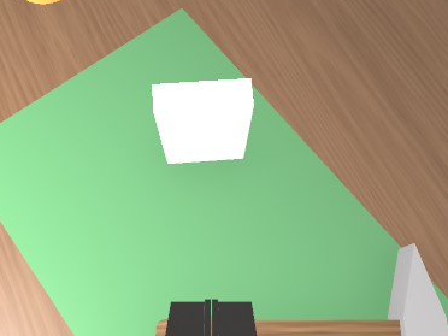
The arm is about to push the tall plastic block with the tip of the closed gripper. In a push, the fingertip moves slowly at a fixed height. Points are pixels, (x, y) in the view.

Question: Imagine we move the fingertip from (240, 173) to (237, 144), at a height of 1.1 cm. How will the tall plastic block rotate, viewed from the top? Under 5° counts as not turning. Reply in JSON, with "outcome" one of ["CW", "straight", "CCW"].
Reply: {"outcome": "CCW"}
